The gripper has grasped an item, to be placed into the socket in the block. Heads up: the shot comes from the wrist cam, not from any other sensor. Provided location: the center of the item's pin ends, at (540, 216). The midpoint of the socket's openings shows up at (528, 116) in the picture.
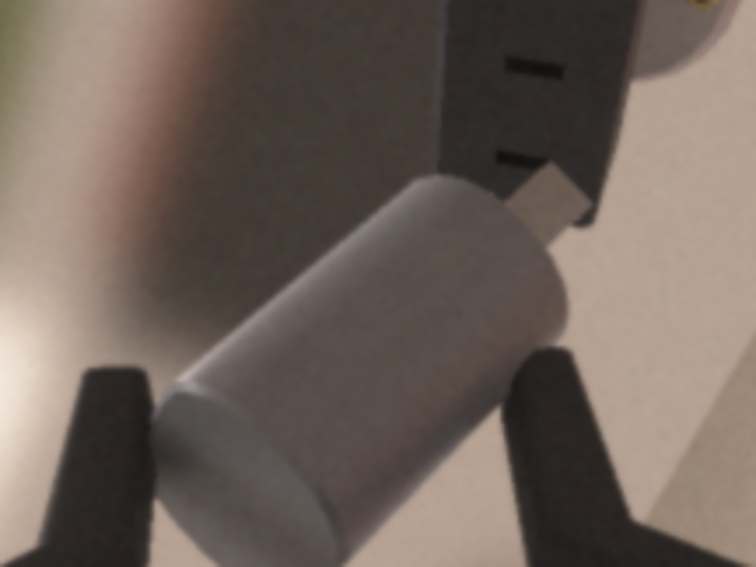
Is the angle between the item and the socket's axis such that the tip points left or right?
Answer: right

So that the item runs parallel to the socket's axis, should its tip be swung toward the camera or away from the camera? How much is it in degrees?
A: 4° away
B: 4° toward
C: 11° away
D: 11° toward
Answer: A

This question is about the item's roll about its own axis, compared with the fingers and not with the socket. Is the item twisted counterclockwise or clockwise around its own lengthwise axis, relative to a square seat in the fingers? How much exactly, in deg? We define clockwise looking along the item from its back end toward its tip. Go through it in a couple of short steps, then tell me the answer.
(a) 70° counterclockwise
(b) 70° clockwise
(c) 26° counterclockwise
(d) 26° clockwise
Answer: Across its tip, its midline runs from (520, 195) to (560, 236)
Square in the fingers, that would run from (517, 204) to (565, 227)
So it's rolled about 26° clockwise
=> d

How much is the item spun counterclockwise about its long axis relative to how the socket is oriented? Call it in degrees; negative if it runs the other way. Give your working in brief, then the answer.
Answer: Across its tip, its midline runs from (520, 195) to (560, 236)
Matched to the socket, that would run from (517, 204) to (565, 227)
So it's rolled about 27° clockwise
=> -27

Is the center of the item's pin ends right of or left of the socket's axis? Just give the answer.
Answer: right

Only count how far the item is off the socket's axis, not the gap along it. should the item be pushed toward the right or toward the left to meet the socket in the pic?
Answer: toward the left
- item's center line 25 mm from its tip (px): (402, 345)
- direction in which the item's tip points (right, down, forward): [0.63, -0.62, 0.46]
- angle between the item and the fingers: 42°
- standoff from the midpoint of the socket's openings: 15.2 mm
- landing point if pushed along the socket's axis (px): (568, 135)
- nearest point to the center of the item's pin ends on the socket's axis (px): (498, 195)
